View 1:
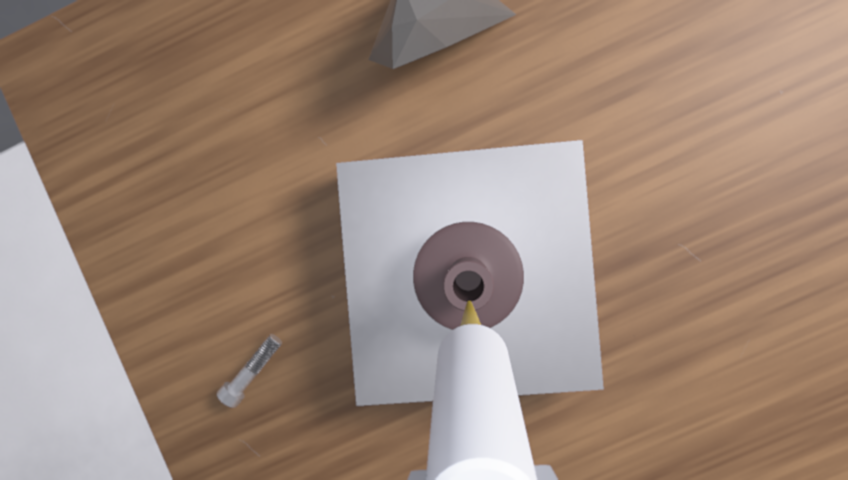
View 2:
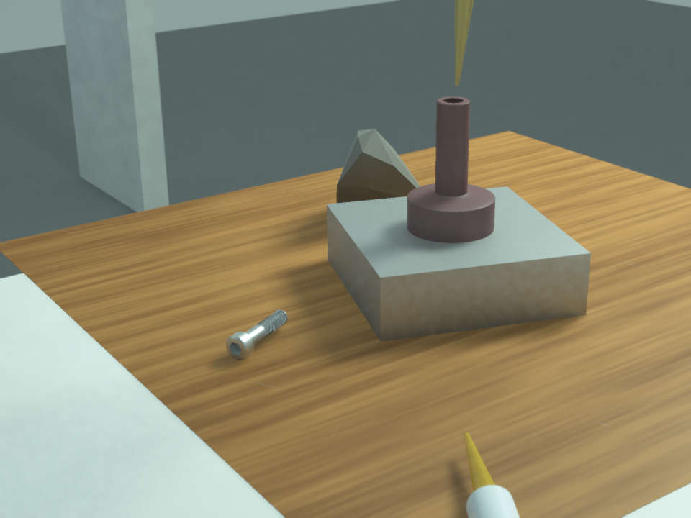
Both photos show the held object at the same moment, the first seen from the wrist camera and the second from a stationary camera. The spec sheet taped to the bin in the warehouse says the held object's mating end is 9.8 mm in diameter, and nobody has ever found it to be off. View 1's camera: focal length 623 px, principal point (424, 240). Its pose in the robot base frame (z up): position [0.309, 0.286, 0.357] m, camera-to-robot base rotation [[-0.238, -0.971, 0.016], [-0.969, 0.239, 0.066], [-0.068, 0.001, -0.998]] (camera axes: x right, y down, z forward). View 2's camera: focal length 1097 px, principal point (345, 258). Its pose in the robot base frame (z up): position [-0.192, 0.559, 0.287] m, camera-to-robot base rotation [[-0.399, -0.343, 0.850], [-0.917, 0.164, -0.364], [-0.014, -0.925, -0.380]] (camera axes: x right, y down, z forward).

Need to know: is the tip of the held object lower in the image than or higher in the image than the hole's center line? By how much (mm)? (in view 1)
lower, 5 mm
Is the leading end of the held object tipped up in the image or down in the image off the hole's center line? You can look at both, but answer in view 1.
up
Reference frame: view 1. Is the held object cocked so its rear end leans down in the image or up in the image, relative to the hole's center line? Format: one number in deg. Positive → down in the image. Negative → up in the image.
10
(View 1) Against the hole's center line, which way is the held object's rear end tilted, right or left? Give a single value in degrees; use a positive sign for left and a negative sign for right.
-1
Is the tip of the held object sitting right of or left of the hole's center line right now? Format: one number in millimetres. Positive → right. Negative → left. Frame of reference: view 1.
0
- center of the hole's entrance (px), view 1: (468, 286)
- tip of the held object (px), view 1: (469, 303)
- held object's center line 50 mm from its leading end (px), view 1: (472, 359)
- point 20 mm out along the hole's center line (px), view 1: (468, 291)
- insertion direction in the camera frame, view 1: [0.07, 0.00, 1.00]
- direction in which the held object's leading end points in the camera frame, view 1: [0.05, -0.17, 0.98]
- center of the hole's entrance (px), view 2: (453, 100)
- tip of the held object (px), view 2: (456, 85)
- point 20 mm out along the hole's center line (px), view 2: (454, 61)
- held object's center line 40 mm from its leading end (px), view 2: (463, 8)
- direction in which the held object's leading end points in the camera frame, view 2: [-0.03, 0.85, 0.52]
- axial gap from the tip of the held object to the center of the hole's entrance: 9 mm
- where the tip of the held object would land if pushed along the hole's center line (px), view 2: (456, 102)
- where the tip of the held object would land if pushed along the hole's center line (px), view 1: (469, 301)
